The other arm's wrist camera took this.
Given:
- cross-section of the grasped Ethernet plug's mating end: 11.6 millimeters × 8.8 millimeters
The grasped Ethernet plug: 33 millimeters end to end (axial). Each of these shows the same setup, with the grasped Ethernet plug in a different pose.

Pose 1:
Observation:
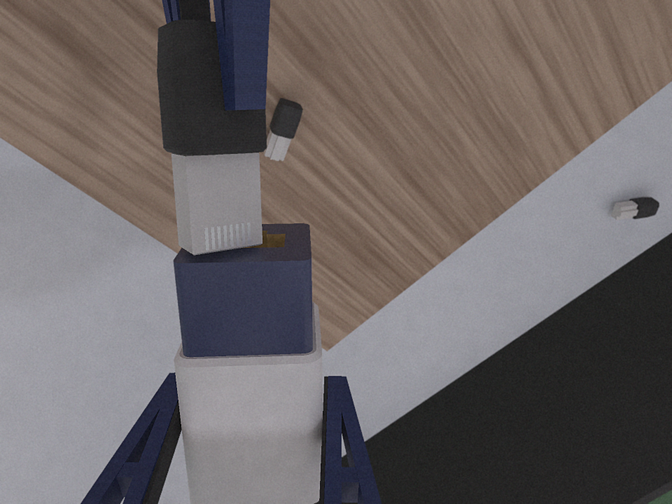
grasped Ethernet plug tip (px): [221, 245]

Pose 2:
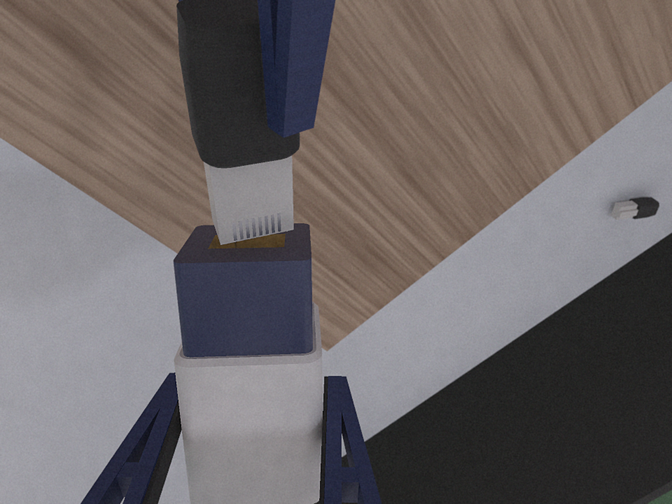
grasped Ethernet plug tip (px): [252, 225]

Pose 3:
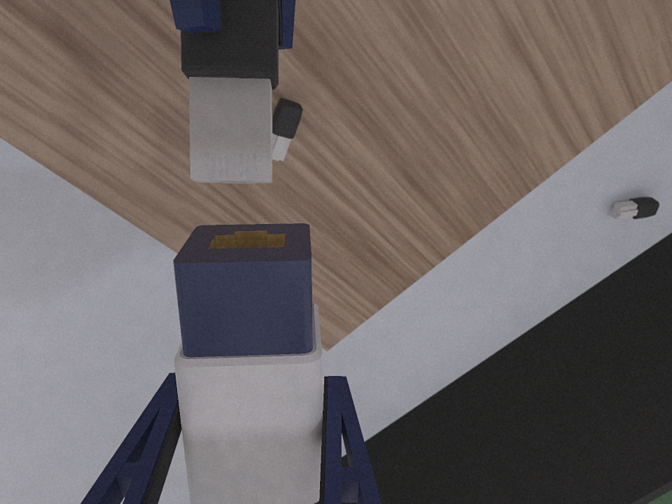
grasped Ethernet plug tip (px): [233, 181]

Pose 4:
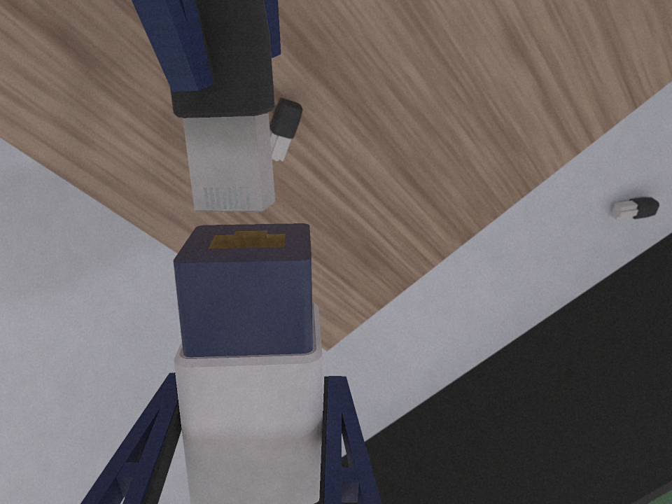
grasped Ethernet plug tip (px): [235, 207]

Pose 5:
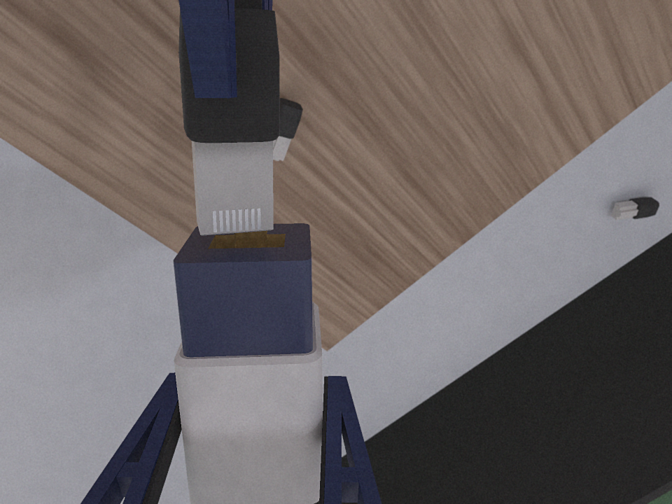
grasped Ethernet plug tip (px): [234, 226]
